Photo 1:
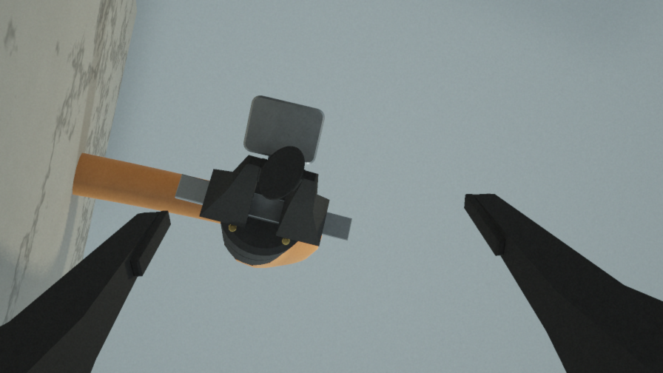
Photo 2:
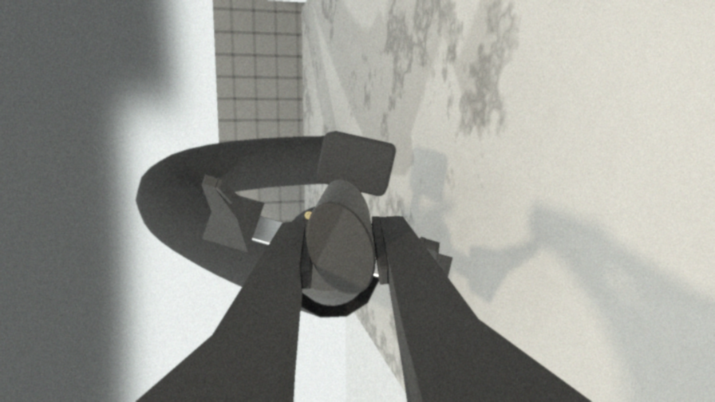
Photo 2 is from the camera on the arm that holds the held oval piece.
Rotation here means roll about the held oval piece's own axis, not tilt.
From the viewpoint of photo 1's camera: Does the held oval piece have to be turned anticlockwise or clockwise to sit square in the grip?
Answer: Anticlockwise

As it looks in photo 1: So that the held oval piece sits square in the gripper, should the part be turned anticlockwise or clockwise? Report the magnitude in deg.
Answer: 18° anticlockwise

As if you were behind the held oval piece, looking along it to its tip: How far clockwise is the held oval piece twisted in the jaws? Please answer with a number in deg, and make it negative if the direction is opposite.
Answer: -18

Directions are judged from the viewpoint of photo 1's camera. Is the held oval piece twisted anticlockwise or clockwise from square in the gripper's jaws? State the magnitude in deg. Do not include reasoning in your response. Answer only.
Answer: 18° clockwise
